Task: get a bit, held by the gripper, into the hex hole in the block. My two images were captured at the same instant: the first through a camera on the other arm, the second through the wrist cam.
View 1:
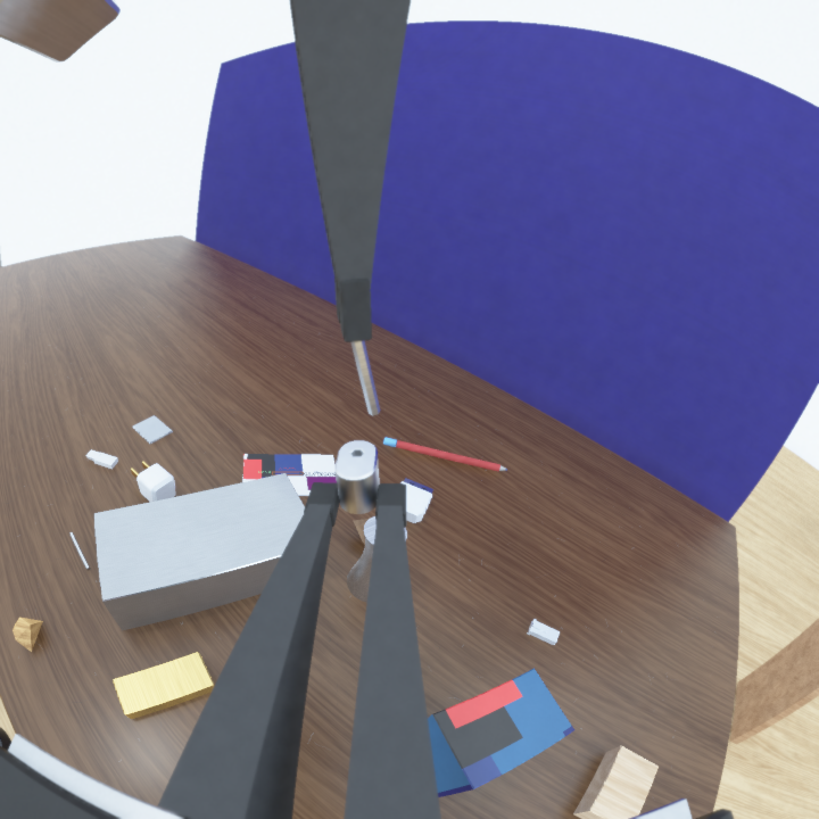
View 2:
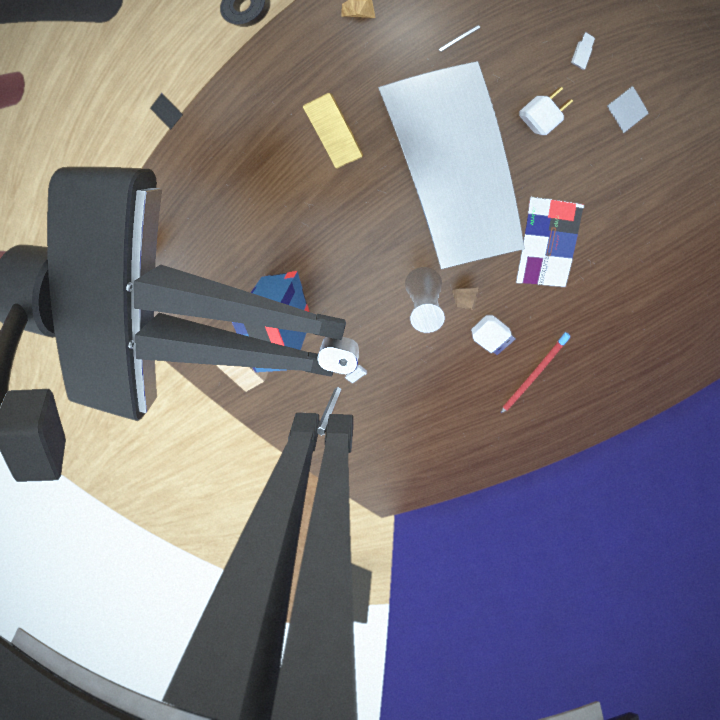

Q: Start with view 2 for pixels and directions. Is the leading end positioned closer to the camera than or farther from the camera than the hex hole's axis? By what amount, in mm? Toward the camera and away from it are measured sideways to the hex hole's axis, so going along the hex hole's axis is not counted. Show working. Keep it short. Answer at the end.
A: View 2: leading end at (338, 390), hex hole at (343, 363)
View 1: leading end at (374, 412), hex hole at (357, 452)
Let g be the gap along the axis, d the offset away from view 2's camera, and s the offset to the right in view 2
s ≈ -0.3 mm
In view 2 it looks 13.3 mm out along the axis: 0.48 g + 0.88 d = 13.3
In view 1 it looks 11.9 mm out along the axis: 0.79 g - 0.04 d + 0.61 s = 11.9
Solving: g = 15.6 mm, d = 6.6 mm
So: farther, 6.6 mm

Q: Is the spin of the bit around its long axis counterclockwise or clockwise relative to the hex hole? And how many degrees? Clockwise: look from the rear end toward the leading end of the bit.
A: Unclear from this view: probably between 7° counterclockwise and 39° counterclockwise. A closer look or another angle would help.

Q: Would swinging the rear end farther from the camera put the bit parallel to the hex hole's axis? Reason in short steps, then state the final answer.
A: Leading end at (338, 390)
30 mm back along its center line: (325, 420)
If it were straight, that would be at (331, 430)
The difference has a component of 8.5 px closer to the camera
At about 1.92 px/mm, that's 8.5 / 1.92 = 4.4 mm
Its rear end leans asin(4.4 / 30) = 8° that way, so its leading end points farther from the camera
So: yes
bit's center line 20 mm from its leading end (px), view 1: (361, 358)
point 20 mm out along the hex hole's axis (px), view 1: (352, 400)
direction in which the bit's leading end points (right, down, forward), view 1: [0.14, 0.78, 0.61]
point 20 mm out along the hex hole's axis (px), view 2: (339, 384)
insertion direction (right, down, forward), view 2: [0.04, -0.47, 0.88]
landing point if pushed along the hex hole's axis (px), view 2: (340, 374)
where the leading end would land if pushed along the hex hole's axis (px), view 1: (376, 452)

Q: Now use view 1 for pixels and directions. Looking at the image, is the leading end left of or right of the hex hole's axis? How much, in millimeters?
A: right, 6.6 mm

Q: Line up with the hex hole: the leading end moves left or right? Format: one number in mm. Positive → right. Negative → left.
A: -6.6

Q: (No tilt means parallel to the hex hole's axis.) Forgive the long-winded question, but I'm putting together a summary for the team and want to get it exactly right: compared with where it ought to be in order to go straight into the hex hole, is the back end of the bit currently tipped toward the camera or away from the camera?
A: Toward

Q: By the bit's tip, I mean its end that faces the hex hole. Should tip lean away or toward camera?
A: toward
